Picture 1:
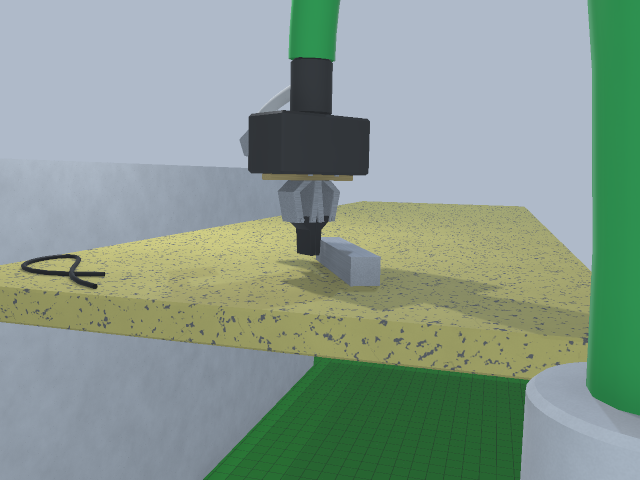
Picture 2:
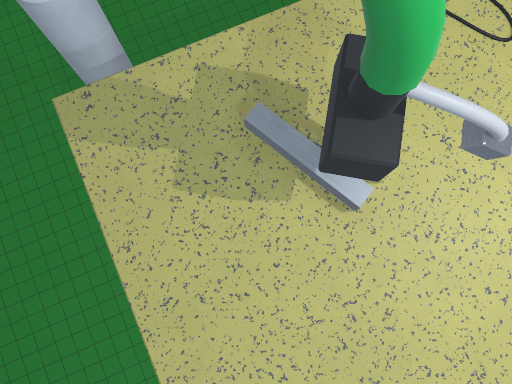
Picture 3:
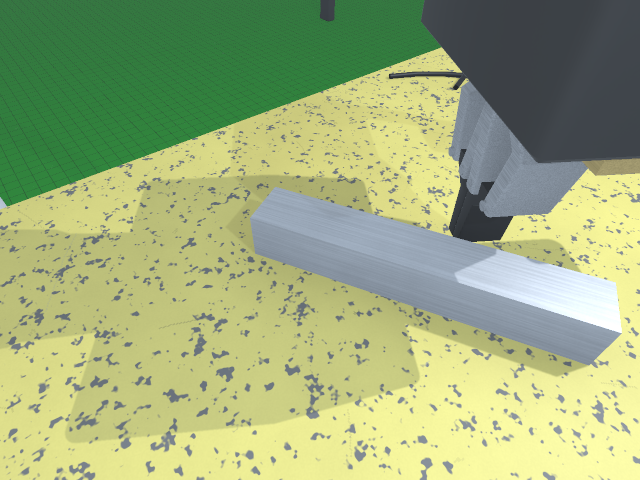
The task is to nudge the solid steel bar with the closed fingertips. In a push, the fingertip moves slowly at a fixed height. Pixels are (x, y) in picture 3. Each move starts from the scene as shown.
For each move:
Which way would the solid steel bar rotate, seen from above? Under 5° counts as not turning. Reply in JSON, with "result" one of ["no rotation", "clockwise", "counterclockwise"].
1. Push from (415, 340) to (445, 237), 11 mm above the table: {"result": "counterclockwise"}
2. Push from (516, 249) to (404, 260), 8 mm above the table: {"result": "no rotation"}
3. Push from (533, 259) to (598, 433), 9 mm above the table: {"result": "clockwise"}
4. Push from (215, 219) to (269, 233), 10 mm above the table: {"result": "no rotation"}
